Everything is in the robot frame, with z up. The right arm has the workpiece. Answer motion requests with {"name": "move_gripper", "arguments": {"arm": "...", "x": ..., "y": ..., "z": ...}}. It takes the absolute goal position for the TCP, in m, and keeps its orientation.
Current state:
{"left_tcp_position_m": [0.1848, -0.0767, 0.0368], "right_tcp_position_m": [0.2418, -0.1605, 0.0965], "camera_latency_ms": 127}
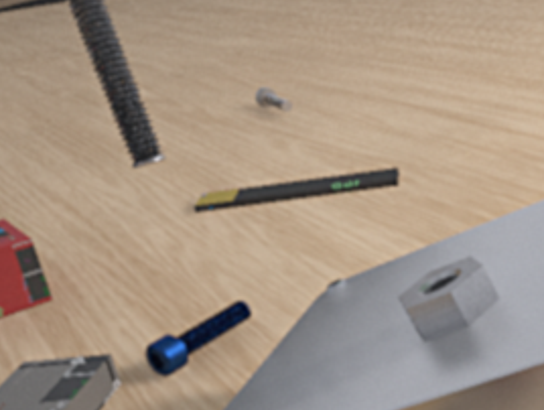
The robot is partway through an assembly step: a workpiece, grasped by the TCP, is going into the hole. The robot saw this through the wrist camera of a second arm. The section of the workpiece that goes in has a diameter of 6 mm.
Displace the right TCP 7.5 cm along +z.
{"name": "move_gripper", "arguments": {"arm": "right", "x": 0.2418, "y": -0.1605, "z": 0.1715}}
